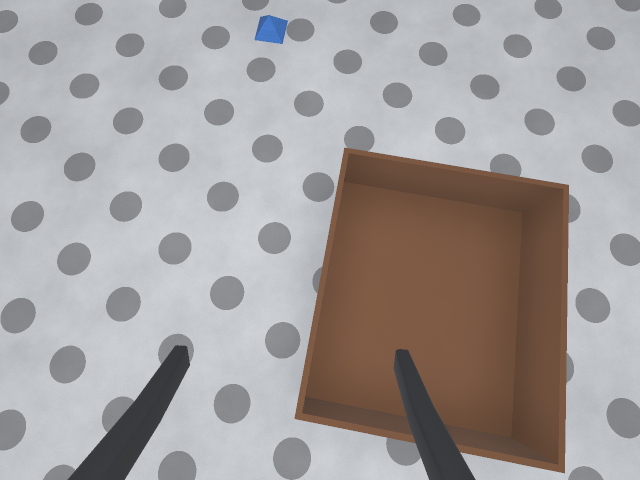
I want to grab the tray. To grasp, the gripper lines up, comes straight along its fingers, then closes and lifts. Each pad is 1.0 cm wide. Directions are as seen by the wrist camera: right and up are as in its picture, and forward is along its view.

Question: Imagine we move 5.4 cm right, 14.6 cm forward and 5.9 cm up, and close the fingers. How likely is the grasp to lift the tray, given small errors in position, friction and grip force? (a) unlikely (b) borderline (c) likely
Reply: b

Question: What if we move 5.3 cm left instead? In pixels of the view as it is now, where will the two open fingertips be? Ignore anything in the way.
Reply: (40, 356) and (246, 360)

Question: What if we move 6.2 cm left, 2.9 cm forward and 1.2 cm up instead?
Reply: (71, 308) and (239, 311)

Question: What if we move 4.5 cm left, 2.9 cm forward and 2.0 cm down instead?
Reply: (111, 380) and (279, 384)

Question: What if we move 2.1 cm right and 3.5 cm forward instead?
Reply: (262, 331) and (423, 333)
